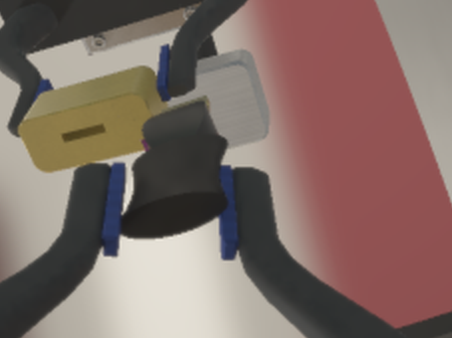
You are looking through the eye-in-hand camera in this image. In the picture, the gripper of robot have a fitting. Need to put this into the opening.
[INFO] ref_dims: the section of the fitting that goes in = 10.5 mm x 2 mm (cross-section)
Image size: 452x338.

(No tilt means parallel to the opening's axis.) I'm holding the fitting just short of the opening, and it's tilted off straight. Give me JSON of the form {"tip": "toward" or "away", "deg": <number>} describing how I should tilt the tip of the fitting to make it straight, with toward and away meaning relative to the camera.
{"tip": "toward", "deg": 1.6}

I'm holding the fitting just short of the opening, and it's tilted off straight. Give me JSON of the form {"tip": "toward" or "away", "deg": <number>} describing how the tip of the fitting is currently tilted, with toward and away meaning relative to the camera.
{"tip": "away", "deg": 1.6}

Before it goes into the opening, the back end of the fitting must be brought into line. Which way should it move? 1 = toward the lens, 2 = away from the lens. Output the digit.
2

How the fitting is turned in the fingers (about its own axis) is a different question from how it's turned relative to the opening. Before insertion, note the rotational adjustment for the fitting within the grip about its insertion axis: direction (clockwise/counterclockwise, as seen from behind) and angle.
Clockwise, 23.5°

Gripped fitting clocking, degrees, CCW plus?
+23.5°

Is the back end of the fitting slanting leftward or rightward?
It slants rightward.

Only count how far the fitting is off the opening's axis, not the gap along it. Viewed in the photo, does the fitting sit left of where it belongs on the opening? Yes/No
No

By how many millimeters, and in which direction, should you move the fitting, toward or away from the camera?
17.7 mm away from the camera

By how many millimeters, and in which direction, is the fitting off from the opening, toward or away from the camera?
17.7 mm toward the camera
